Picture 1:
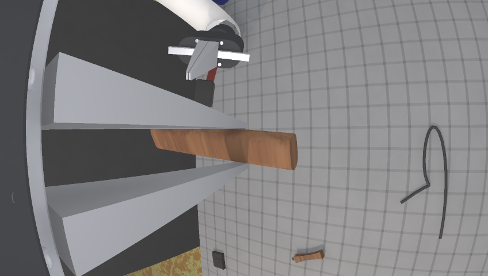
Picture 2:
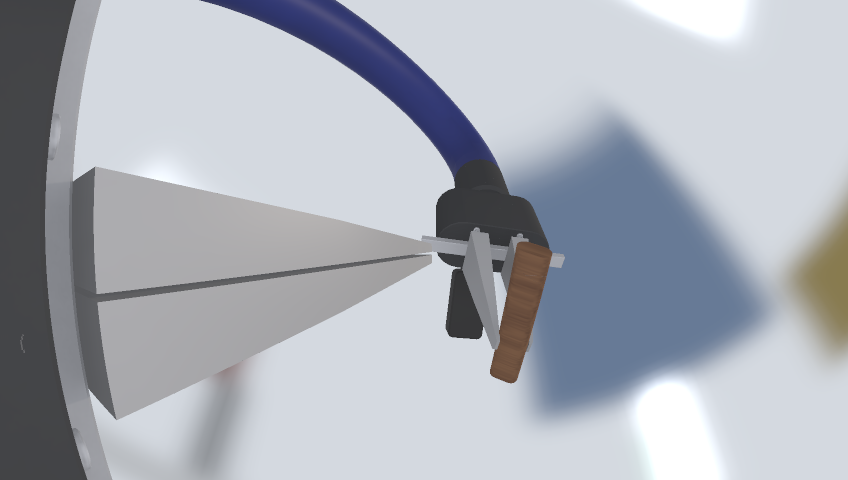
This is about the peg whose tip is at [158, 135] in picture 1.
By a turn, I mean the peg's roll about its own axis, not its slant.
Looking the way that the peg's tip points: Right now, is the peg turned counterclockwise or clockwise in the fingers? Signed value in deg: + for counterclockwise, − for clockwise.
28
